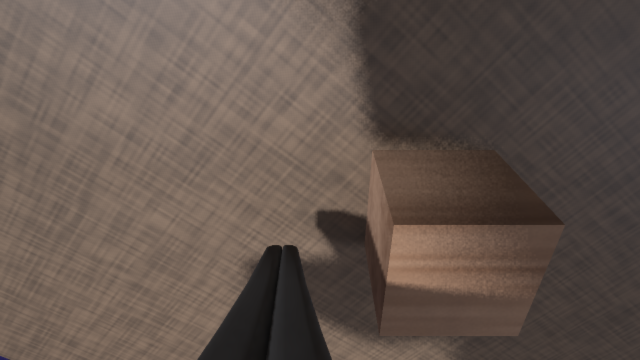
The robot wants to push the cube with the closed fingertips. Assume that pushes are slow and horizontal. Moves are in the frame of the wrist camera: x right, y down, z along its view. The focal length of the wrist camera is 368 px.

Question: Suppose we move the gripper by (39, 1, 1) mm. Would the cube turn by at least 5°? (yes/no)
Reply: no

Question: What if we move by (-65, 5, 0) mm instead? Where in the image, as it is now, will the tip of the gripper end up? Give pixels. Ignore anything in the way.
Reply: (20, 275)

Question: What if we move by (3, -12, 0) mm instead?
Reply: (293, 206)

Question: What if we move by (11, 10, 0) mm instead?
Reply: (328, 293)

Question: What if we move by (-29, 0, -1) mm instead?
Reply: (164, 252)
